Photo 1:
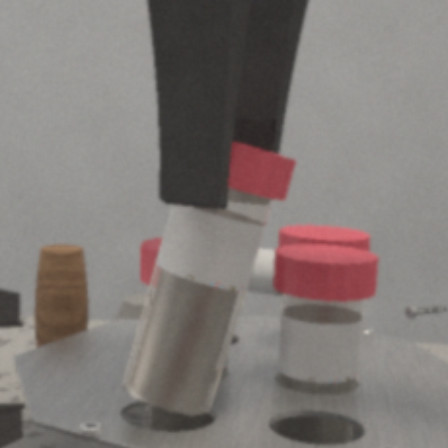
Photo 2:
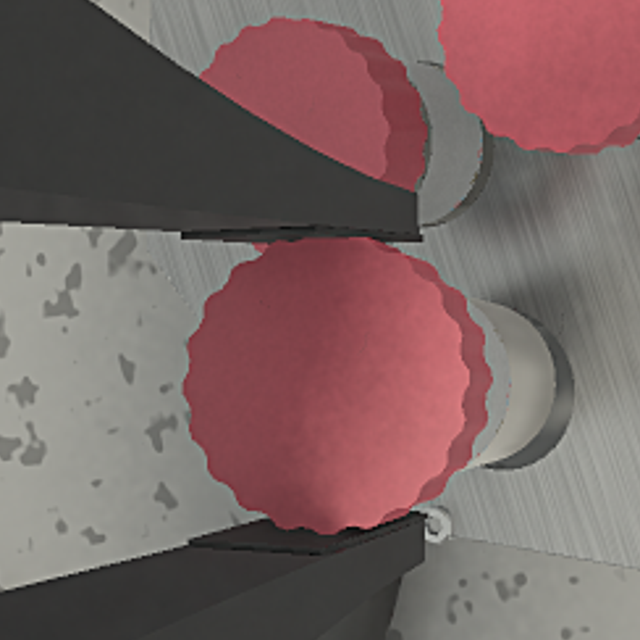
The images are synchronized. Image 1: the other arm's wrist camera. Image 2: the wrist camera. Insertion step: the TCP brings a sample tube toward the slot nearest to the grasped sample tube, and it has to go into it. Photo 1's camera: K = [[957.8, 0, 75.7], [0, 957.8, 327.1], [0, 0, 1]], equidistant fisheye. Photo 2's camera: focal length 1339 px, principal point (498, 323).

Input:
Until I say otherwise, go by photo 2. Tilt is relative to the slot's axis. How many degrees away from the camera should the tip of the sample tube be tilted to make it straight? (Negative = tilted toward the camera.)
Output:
-13°
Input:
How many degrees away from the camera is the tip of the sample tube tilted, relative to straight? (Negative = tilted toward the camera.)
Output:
13°
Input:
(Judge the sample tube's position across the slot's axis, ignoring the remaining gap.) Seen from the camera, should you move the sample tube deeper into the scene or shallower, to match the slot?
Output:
Shallower
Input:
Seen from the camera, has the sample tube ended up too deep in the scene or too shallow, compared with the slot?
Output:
Too deep
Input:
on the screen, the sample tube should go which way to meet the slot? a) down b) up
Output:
a
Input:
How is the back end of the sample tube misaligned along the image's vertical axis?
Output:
Tilted up
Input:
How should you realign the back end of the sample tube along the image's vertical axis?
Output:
Tilt it down
